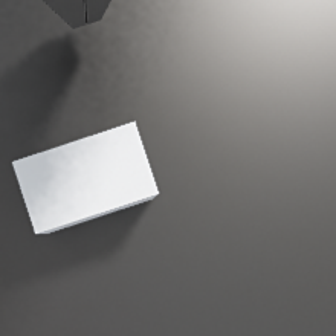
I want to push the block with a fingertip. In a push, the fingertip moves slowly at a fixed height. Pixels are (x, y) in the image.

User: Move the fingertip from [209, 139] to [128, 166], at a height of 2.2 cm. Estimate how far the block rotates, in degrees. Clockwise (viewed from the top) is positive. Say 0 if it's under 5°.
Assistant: 0
